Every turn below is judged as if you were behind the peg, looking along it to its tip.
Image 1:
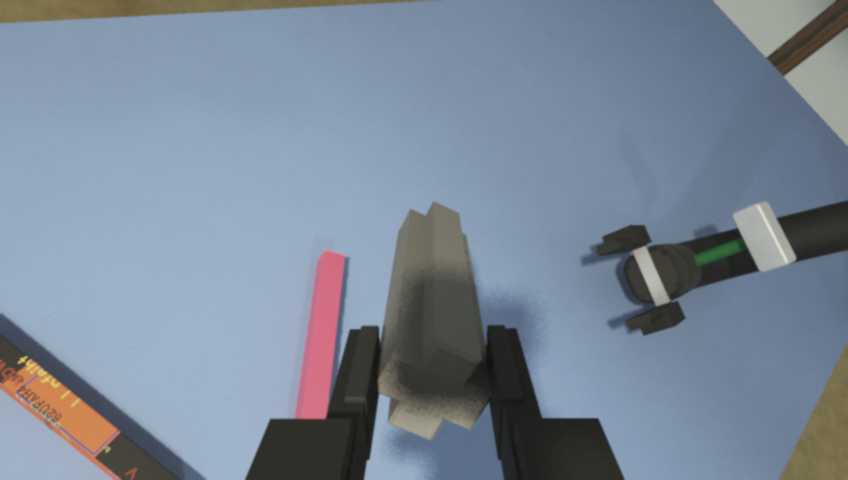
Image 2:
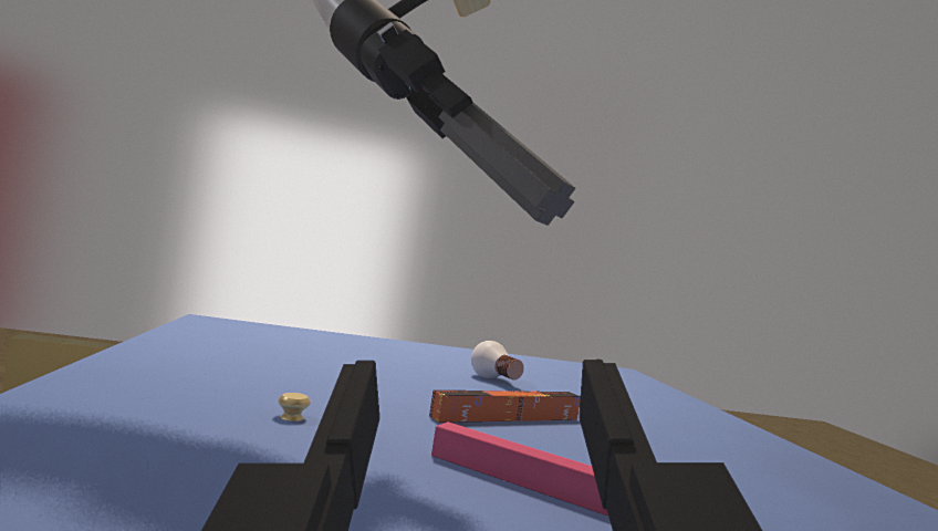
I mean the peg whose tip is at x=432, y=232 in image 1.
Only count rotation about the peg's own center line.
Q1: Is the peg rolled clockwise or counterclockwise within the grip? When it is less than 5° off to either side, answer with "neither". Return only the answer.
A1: Clockwise
